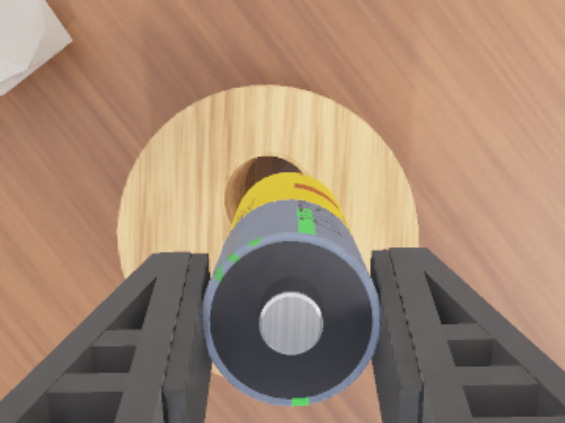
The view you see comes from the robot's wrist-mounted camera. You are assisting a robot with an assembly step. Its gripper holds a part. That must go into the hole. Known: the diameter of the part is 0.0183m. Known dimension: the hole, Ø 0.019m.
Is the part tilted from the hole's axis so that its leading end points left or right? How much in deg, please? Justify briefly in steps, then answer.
Leading end at (289, 225)
50 mm back along its center line: (290, 289)
If it were straight, that would be at (260, 277)
The difference has a component of 30.3 px right
At about 8.54 px/mm, that's 30.3 / 8.54 = 3.5 mm
Its rear end leans asin(3.5 / 50) = 4° that way, so its leading end points left
Final answer: 4° left

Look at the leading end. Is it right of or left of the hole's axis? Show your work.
Leading end at (289, 225), hole at (267, 200)
Gap along the axis ≈ 42.2 mm
Pushed straight in, it lands at (302, 202)
Its miss has a component of 35.4 px right
Scale that way ≈ 4.65 px/mm
Offset = 35.4 / 4.65 = 7.6 mm
Final answer: right

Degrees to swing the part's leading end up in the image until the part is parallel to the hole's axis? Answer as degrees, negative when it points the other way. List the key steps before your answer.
Leading end at (289, 225)
50 mm back along its center line: (290, 289)
If it were straight, that would be at (260, 277)
The difference has a component of 11.7 px down in the image
At about 8.41 px/mm, that's 11.7 / 8.41 = 1.4 mm
Its rear end leans asin(1.4 / 50) = 2° that way, so its leading end points up in the image
Final answer: -2
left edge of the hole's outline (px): (223, 200)
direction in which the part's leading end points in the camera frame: [0.00, -0.19, 0.98]
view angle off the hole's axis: 8°
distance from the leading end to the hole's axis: 7.6 mm
